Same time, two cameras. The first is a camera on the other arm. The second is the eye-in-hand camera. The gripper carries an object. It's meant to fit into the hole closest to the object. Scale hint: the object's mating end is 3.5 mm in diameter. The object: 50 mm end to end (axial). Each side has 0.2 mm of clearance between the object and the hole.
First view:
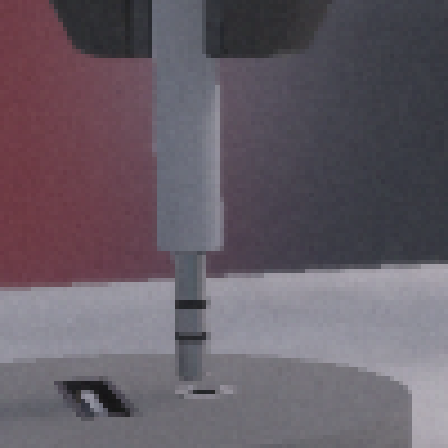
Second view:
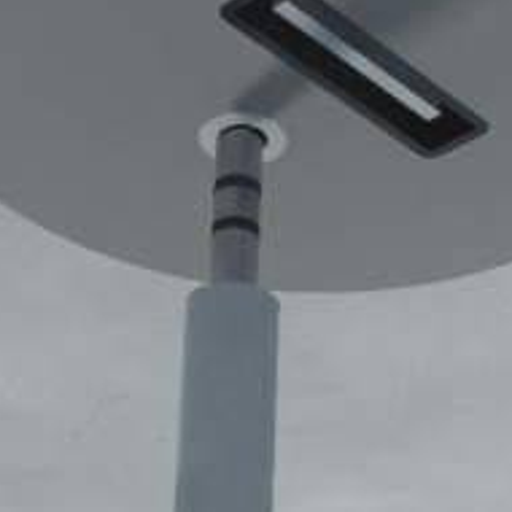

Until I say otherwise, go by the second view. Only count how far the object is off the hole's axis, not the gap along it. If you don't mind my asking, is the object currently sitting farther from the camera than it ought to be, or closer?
closer

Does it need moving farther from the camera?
Yes.
